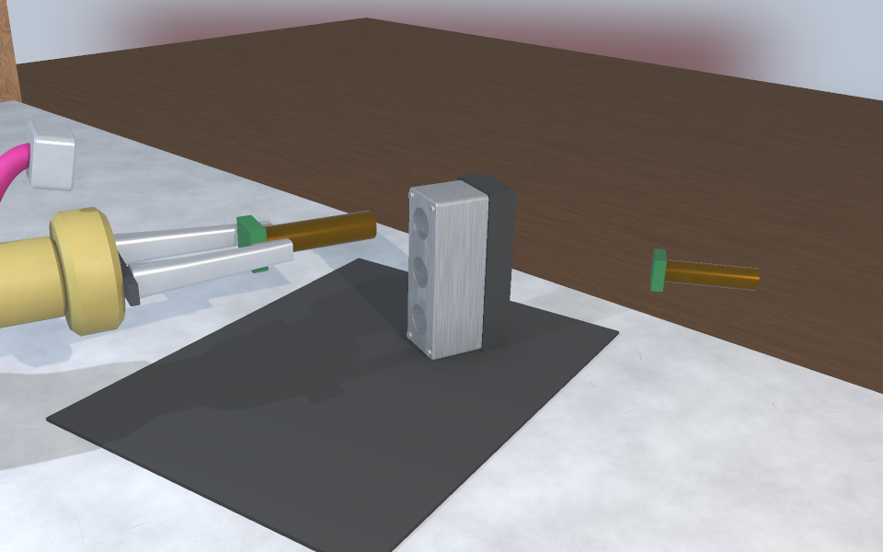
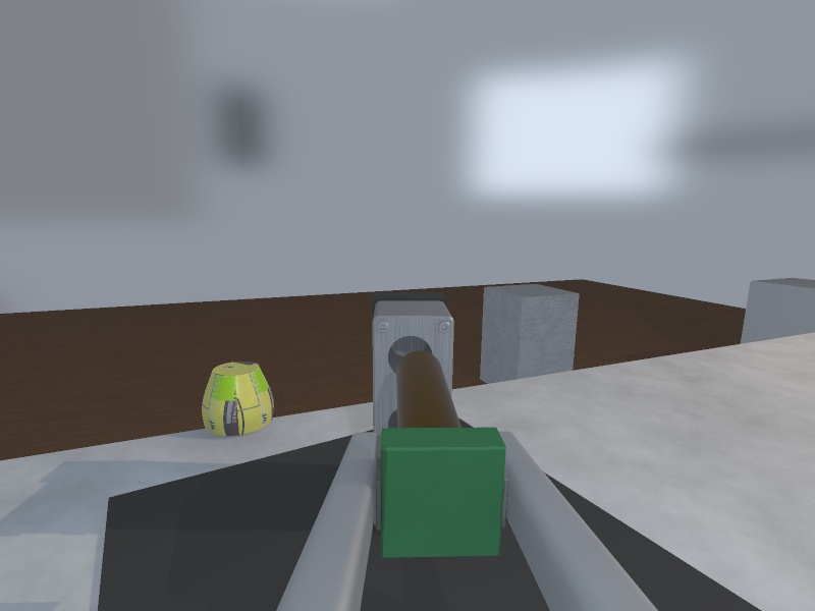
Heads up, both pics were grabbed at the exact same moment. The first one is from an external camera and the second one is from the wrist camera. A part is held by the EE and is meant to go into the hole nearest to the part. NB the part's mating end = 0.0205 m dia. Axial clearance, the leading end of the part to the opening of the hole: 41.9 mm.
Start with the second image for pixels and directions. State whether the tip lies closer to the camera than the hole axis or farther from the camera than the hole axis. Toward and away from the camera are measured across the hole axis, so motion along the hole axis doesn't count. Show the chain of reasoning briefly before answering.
The second image: tip at [419, 372], hole at [410, 357]
The first image: tip at [370, 224], hole at [421, 223]
Let g be the gap along the axis, d the offset away from the second image's camera, and s the offset to the right in the second image
s ≈ 3.2 mm
In the second image it looks 7.2 mm out along the axis: 0.31 g + 0.95 d - 0.02 s = 7.2
In the first image it looks 35.6 mm out along the axis: 0.9 g + 0.11 d - 0.43 s = 35.6
Solving: g = 41.8 mm, d = -6.0 mm
Final answer: closer
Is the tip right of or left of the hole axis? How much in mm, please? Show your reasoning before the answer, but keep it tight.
Tip at [419, 372], hole at [410, 357]
Gap along the axis ≈ 41.9 mm
Pushed straight in, it lands at [414, 345]
Its miss has a component of 5.9 px right
Scale that way ≈ 1.85 px/mm
Offset = 5.9 / 1.85 = 3.2 mm
Final answer: 3.2 mm right
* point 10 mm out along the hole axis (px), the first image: [409, 225]
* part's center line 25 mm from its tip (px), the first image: [338, 229]
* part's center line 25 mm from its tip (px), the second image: [423, 394]
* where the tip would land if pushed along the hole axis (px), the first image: [422, 216]
